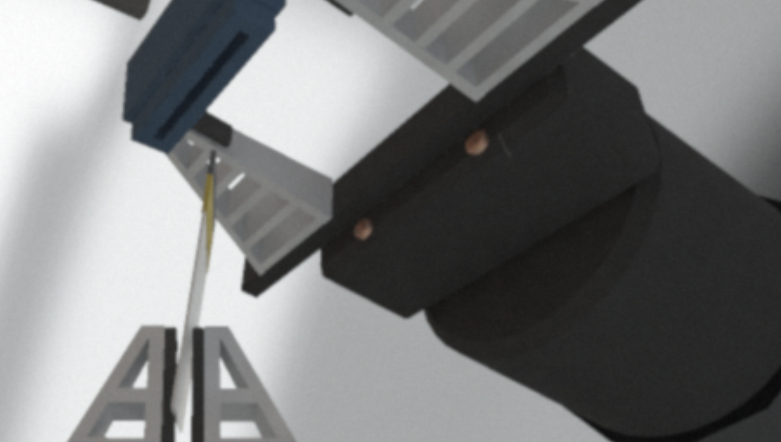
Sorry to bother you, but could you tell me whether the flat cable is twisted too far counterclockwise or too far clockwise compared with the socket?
Counterclockwise

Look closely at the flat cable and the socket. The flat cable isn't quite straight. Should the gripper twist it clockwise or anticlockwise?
clockwise

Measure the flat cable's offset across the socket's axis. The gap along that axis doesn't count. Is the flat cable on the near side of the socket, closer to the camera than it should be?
No

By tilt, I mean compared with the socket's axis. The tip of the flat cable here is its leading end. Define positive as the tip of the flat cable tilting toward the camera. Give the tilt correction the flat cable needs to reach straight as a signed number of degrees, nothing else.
-15

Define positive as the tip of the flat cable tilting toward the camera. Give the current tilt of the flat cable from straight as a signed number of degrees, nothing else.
15

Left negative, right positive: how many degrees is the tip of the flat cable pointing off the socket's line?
8°

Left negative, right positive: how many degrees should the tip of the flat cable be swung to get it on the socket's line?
-8°

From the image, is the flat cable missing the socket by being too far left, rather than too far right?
No

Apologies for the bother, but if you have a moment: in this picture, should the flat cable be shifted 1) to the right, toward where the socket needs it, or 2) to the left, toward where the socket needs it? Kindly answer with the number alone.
2

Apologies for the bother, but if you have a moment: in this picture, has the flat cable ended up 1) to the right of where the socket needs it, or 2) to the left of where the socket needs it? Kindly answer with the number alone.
1
